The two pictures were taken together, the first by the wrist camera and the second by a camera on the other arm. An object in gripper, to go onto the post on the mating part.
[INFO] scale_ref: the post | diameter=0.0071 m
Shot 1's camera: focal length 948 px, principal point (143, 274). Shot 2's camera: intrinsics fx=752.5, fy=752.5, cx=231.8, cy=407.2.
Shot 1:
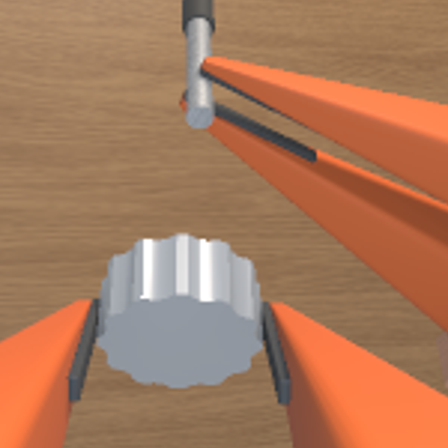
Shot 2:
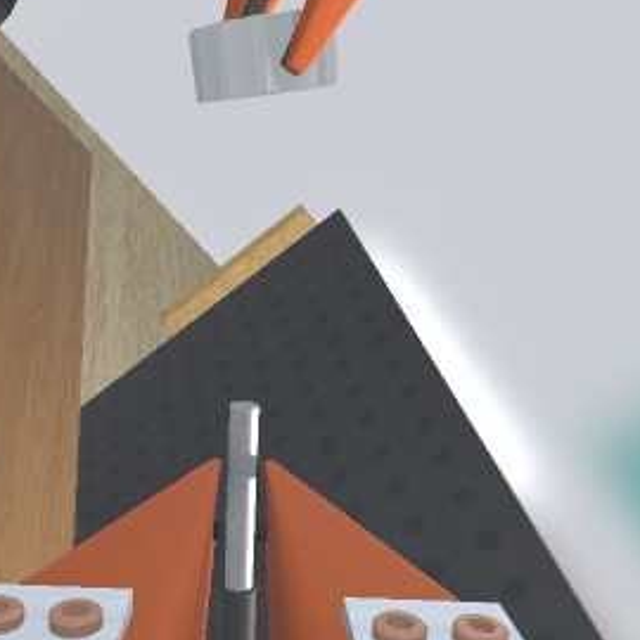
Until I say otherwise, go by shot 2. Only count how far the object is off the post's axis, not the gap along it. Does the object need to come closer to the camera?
Yes.

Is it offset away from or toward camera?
Away

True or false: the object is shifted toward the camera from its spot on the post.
False

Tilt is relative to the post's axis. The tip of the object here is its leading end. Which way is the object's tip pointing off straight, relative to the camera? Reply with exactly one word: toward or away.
away

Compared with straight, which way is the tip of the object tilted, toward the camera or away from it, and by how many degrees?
Away from the camera, 4.4°

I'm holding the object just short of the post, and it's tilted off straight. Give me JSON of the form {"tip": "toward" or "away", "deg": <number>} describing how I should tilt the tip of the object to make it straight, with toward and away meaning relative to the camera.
{"tip": "toward", "deg": 4.4}

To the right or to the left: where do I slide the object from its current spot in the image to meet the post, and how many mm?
To the left, 2.6 mm

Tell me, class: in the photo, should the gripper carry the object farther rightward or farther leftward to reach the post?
It should carry it farther leftward.

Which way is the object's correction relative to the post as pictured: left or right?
Left

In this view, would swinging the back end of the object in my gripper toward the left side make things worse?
Yes

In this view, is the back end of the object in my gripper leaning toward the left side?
Yes
